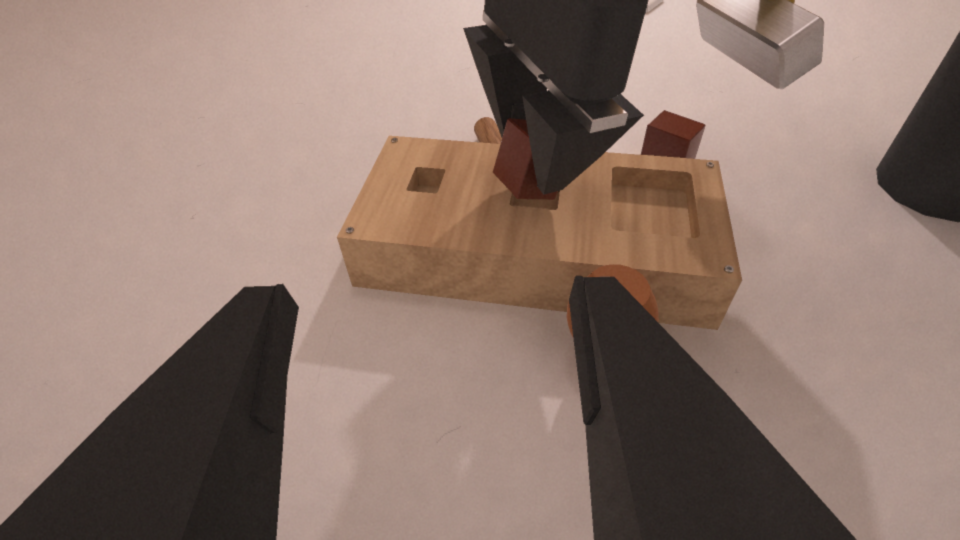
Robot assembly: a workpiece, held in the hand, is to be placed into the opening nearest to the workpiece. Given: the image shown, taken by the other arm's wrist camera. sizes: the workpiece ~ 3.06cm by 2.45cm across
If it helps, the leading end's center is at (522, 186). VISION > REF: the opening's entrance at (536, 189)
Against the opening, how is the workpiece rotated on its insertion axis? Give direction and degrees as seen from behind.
Anticlockwise 33°

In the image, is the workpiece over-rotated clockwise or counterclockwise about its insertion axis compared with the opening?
counterclockwise

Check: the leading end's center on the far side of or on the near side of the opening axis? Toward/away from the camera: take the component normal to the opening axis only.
Near side

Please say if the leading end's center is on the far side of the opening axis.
No

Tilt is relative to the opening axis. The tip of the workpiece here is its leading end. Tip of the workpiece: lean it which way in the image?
Right

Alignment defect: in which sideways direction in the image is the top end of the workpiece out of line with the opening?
Right

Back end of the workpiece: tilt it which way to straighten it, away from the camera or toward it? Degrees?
Toward the camera, 16°

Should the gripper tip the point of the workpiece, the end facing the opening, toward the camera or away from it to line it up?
Away from it
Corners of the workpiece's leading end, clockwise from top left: (493, 173), (527, 175), (553, 199), (517, 199)
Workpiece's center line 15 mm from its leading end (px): (531, 161)
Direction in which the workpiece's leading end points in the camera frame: [-0.25, 0.81, 0.53]
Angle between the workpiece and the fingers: 19°
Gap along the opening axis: 0.0073 m
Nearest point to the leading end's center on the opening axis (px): (536, 179)
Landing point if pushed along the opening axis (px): (522, 196)
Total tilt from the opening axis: 21°
